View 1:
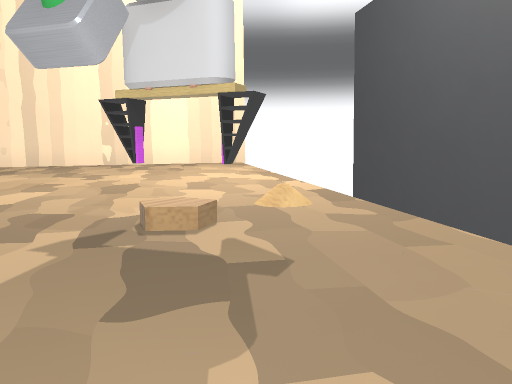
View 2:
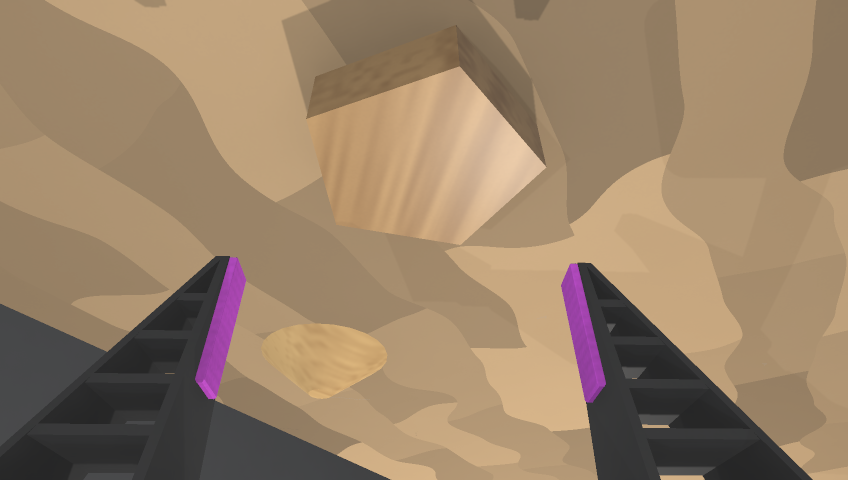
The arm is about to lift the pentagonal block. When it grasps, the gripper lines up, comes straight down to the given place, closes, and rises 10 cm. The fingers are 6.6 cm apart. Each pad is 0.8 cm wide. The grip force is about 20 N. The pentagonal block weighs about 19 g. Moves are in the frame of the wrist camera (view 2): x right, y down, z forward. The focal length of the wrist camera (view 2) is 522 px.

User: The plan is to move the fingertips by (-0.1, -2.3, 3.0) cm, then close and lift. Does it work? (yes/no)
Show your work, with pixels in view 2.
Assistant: Open fingertips: (279, 175) and (530, 181)
Their height above the table: 0.6 cm
Way in: clear.
The fingers overlap it by 1.0 cm from their tips.
Width at the pads: 4.4 cm
Once gripped, the pads press on it about 20° from head-on.
Weight: about 19 g
Center of mass: (421, 150), 1.1 cm horizontally from the middle of where it's gripped
The pads can hold that.
Answer: yes

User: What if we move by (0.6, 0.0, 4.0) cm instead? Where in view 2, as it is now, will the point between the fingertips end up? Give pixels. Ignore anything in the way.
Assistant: (431, 262)

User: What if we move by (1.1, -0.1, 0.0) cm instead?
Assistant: (458, 264)

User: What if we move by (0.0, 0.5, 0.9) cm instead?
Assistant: (406, 293)

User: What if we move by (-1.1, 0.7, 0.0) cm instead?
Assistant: (351, 305)
